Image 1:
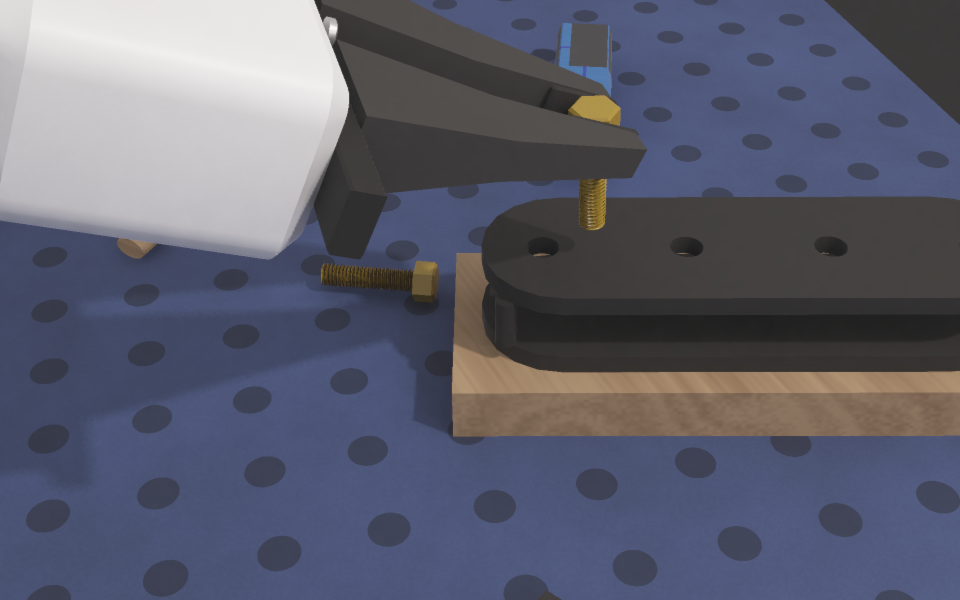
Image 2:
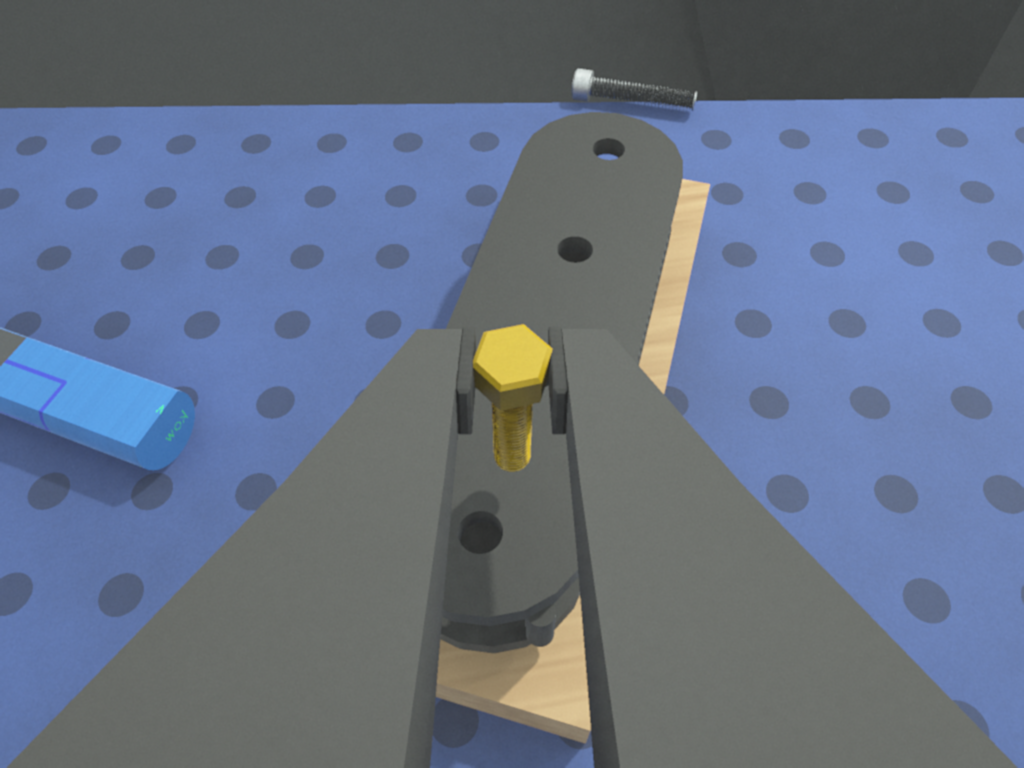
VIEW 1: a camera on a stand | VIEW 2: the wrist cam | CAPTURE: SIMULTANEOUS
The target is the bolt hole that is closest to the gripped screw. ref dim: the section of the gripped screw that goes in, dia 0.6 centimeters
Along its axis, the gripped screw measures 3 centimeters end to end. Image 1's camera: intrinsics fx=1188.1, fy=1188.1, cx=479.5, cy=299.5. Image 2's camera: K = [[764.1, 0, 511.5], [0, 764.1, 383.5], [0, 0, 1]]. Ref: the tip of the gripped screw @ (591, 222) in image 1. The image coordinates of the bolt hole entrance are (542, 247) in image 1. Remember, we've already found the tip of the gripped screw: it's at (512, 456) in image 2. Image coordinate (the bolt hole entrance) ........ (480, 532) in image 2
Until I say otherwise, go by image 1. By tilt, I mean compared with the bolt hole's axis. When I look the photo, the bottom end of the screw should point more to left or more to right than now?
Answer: left
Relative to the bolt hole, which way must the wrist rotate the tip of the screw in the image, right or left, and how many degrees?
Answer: Left, 2 degrees
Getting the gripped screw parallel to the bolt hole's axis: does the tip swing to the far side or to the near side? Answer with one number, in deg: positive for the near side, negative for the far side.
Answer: 2
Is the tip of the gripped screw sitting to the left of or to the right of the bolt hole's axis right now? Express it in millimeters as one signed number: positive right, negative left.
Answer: 10.8
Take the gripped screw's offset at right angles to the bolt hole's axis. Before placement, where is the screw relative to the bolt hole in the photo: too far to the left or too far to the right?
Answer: It's too far to the right.
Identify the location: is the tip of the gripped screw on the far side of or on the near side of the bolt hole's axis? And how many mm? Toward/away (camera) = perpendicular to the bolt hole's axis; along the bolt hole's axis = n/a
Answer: near side, 1.7 mm
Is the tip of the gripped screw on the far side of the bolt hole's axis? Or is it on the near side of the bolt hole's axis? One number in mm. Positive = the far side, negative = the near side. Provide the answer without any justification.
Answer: -1.7
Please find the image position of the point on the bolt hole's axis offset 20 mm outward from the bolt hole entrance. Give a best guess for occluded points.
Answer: (545, 174)
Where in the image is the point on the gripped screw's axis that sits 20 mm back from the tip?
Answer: (593, 148)
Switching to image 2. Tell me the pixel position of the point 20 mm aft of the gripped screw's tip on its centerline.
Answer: (512, 394)
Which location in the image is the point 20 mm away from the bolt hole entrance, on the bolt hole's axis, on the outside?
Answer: (472, 478)
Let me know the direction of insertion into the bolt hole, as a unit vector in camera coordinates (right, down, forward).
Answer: [0.02, 0.55, 0.83]
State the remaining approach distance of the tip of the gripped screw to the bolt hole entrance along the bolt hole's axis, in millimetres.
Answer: 8.9 mm
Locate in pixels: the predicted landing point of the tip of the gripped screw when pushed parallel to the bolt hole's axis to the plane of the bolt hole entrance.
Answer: (513, 480)
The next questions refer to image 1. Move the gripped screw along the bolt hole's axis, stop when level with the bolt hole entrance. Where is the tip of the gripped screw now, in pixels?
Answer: (589, 254)
